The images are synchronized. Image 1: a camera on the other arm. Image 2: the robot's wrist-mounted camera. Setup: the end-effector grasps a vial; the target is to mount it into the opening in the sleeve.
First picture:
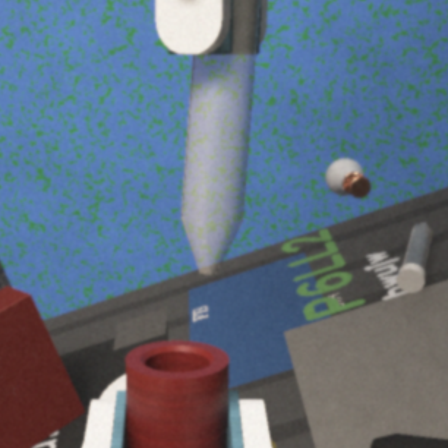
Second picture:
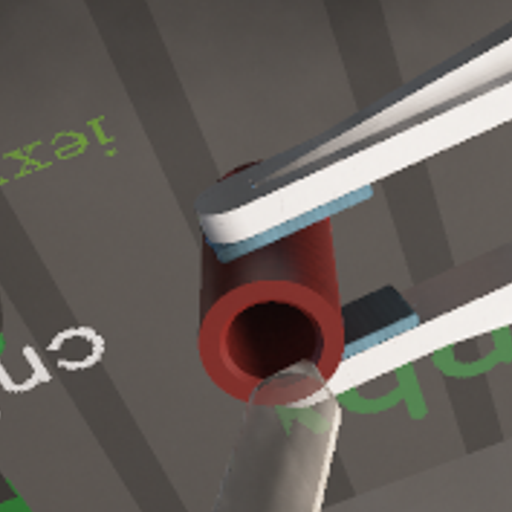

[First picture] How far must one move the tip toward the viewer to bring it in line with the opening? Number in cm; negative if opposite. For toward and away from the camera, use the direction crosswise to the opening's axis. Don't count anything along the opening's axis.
-0.54
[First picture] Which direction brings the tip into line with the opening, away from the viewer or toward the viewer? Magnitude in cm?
0.54 cm away
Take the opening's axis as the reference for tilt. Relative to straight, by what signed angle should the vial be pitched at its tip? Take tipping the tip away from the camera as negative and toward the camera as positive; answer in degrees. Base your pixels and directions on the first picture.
-10°
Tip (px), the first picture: (207, 274)
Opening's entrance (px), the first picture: (177, 358)
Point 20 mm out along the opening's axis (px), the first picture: (177, 248)
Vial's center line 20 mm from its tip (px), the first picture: (217, 152)
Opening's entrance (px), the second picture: (271, 344)
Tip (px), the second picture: (305, 370)
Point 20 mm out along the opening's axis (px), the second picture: (275, 433)
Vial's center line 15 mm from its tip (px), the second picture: (285, 442)
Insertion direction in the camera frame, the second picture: [0.01, -0.48, 0.88]
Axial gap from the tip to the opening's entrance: 1.69 cm
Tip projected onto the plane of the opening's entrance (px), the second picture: (299, 297)
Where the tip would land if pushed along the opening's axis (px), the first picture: (206, 370)
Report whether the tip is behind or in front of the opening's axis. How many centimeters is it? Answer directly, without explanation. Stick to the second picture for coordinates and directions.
0.64 cm in front
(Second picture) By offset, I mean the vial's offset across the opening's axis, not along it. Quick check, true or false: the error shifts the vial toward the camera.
True
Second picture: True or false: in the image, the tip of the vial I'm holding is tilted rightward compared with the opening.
True
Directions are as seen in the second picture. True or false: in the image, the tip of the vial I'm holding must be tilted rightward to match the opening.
False
